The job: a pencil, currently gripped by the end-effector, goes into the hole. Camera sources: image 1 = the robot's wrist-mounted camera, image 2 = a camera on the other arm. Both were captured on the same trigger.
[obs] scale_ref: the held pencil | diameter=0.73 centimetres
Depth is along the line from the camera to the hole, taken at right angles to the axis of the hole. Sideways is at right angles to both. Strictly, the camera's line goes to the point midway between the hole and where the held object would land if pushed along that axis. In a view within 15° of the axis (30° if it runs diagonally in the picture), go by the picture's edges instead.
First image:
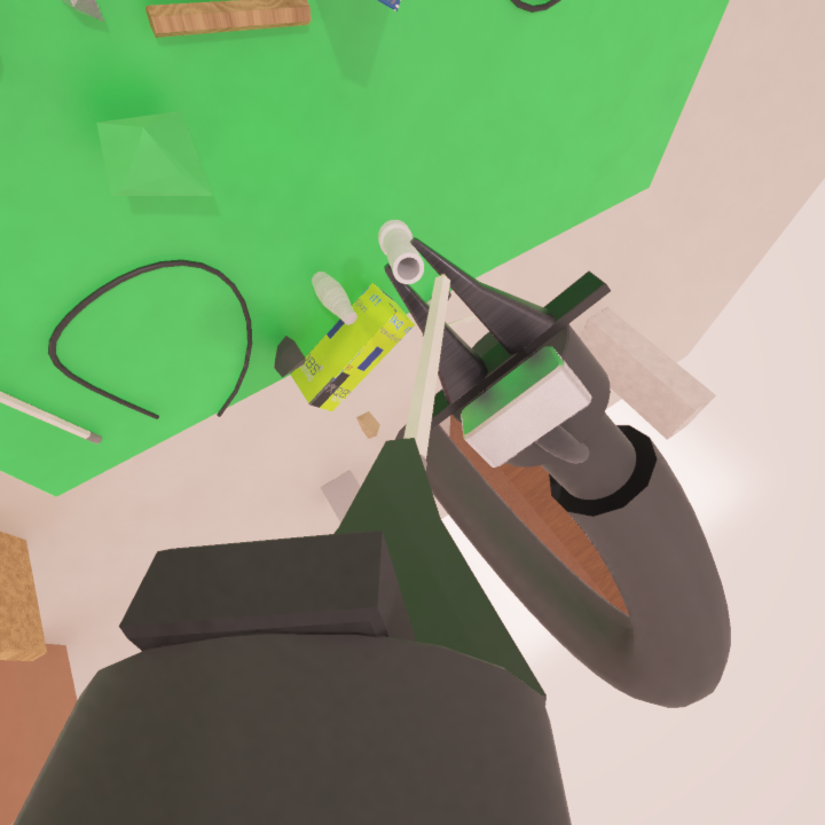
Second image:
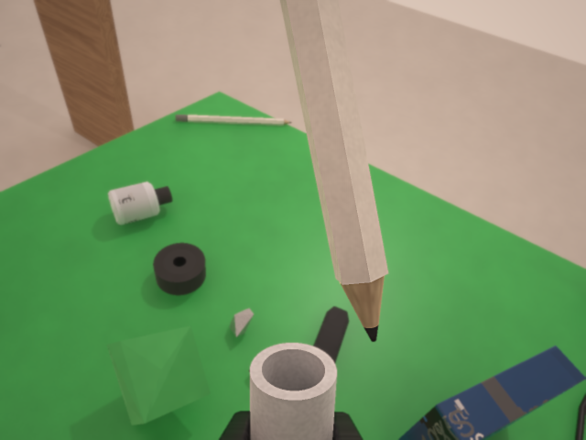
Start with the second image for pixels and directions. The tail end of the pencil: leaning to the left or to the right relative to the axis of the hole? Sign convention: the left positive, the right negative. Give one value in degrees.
14
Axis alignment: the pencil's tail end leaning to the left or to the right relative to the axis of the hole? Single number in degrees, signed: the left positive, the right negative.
14
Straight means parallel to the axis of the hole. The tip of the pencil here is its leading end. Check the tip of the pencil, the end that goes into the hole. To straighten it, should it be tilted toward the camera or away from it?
Away from it
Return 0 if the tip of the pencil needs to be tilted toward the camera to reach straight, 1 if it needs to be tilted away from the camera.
1
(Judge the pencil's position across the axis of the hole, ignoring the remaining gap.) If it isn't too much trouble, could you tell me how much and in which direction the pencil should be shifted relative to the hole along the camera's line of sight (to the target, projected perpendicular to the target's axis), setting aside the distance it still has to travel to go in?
7.1 mm away from the camera
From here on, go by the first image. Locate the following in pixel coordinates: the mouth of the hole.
(408, 268)
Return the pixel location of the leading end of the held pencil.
(443, 274)
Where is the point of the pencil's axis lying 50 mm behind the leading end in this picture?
(434, 331)
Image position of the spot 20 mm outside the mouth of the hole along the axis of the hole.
(416, 286)
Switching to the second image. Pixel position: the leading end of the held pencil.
(373, 340)
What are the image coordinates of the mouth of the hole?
(293, 368)
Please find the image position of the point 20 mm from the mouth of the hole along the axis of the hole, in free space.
(296, 256)
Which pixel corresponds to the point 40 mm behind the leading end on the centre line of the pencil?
(316, 41)
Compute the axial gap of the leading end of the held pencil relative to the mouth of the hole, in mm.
11.4 mm
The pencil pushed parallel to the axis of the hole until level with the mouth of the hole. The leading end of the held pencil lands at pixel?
(367, 408)
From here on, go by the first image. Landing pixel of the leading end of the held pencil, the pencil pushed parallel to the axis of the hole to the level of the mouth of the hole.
(438, 264)
